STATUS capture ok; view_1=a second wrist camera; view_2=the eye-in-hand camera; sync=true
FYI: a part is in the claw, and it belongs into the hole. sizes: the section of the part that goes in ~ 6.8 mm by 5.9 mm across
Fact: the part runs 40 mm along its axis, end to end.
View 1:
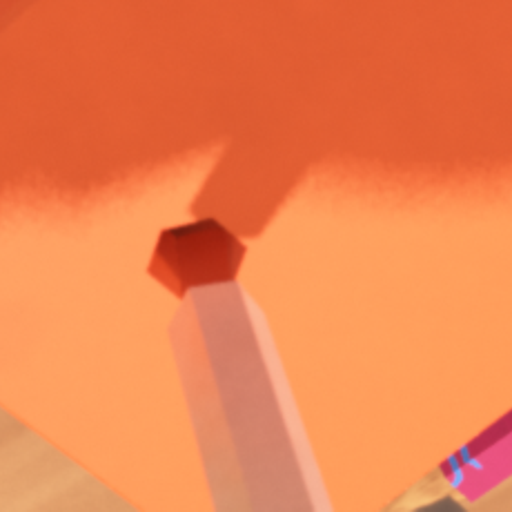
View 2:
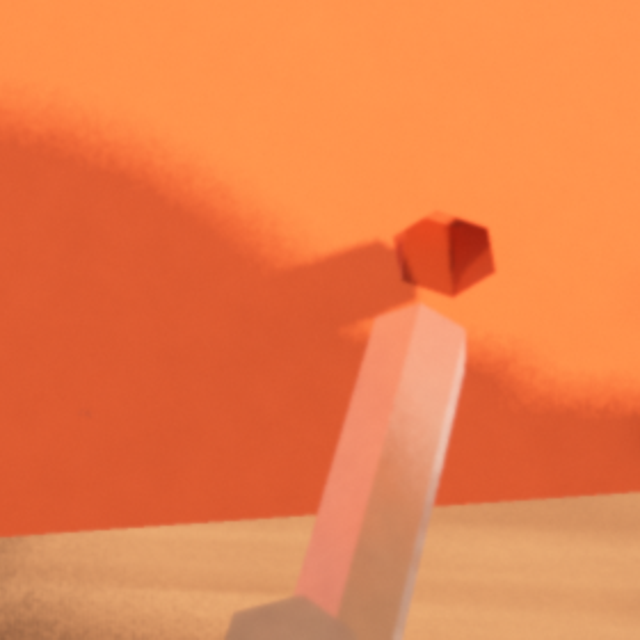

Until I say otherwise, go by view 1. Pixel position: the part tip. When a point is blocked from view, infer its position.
(214, 317)
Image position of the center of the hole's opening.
(196, 259)
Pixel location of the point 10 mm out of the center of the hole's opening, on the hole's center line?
(205, 346)
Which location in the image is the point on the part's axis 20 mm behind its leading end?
(270, 502)
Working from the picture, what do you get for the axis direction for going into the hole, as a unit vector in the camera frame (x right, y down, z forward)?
[-0.13, -0.42, 0.90]
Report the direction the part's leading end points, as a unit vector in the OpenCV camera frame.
[-0.22, -0.34, 0.91]
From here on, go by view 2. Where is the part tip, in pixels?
(421, 339)
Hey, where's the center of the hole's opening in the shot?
(444, 254)
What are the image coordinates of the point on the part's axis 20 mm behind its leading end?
(360, 571)
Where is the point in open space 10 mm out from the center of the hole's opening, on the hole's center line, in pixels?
(438, 350)
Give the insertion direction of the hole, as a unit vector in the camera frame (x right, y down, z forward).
[0.09, -0.50, 0.86]
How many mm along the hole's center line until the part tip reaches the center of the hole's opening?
8.4 mm
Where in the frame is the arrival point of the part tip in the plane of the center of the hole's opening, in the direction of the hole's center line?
(426, 260)
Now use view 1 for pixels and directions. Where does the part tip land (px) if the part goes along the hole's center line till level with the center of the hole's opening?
(206, 246)
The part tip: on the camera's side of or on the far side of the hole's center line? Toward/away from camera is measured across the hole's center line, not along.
Camera's side
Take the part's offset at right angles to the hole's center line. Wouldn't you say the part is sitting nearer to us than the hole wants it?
Yes
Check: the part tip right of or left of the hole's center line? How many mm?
Right, 0.8 mm
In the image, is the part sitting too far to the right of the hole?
Yes
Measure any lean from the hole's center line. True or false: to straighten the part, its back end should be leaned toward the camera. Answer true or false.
false
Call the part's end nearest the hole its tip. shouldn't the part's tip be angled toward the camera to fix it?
yes
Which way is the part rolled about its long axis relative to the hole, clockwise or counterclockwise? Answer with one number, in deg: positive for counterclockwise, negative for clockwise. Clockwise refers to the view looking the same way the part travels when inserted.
-10
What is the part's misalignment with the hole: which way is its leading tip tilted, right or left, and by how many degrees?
Left, 6 degrees
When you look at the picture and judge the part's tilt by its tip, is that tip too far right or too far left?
The tip is too far left.
